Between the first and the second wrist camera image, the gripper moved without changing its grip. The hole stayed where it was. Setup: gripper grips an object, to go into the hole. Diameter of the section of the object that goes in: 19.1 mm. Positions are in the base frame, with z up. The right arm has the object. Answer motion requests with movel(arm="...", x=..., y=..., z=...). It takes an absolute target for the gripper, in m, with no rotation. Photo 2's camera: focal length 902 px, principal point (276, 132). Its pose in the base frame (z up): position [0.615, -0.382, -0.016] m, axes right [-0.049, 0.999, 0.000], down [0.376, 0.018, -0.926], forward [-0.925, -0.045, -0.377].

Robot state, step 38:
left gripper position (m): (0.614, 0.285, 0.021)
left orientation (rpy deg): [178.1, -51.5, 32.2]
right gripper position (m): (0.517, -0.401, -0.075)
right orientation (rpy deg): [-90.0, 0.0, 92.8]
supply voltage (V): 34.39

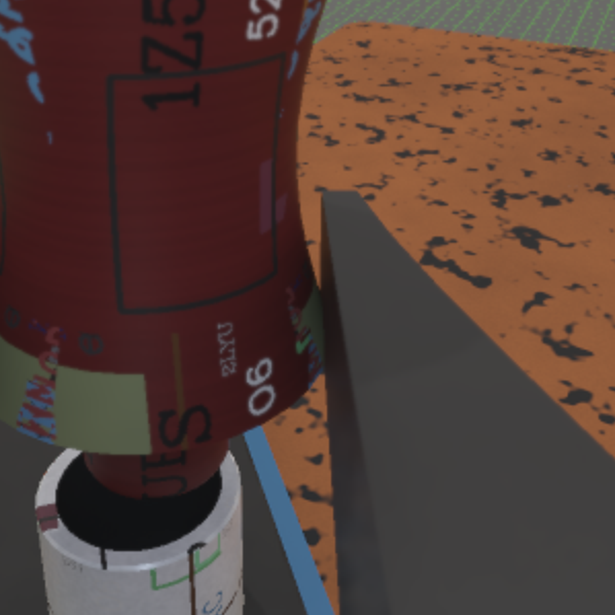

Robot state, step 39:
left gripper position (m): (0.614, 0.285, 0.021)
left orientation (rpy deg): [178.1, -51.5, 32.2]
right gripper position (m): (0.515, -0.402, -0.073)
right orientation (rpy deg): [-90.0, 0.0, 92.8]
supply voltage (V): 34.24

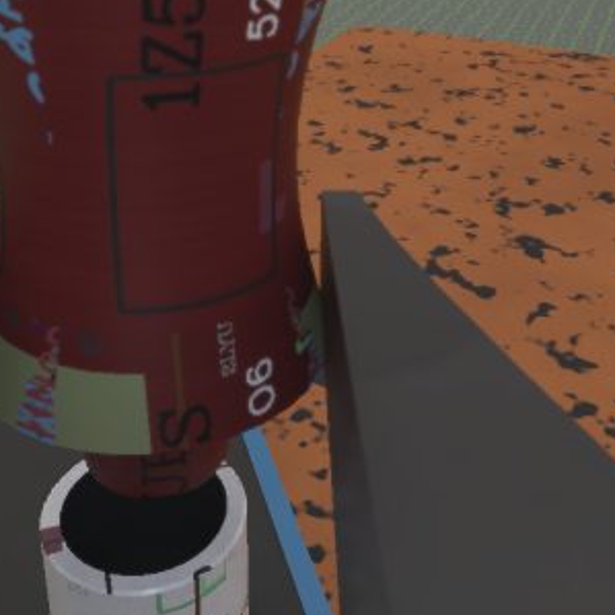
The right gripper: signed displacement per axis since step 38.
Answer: (-0.002, -0.001, 0.002)
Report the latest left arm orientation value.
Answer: [178.1, -51.5, 32.2]
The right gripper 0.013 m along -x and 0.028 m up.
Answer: movel(arm="right", x=0.502, y=-0.402, z=-0.045)
